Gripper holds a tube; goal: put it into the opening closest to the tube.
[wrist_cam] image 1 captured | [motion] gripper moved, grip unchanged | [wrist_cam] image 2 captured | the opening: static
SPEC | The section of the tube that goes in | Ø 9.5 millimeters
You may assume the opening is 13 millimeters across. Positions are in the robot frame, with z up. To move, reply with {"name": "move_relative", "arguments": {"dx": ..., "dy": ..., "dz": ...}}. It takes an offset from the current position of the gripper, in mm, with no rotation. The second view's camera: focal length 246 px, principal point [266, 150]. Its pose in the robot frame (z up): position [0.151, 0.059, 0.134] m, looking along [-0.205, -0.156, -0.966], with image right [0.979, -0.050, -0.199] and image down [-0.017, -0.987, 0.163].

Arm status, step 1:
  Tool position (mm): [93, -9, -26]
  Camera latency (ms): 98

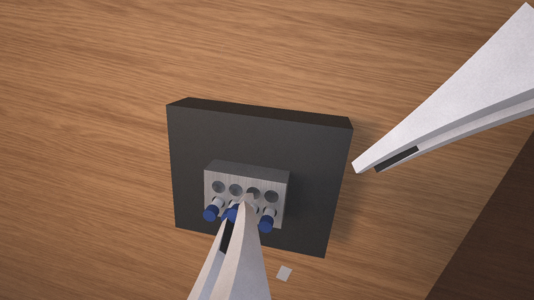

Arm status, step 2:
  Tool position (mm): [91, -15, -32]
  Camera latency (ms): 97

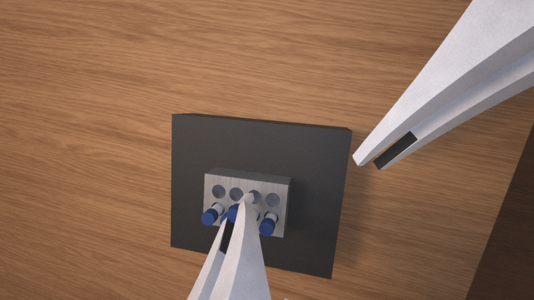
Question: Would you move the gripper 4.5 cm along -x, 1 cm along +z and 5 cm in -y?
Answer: {"name": "move_relative", "arguments": {"dx": -45, "dy": -50, "dz": 10}}
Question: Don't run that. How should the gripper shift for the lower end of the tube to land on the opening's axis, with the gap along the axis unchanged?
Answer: {"name": "move_relative", "arguments": {"dx": 2, "dy": -3, "dz": 0}}
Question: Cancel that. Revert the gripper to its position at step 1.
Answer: {"name": "move_relative", "arguments": {"dx": 2, "dy": 6, "dz": 6}}
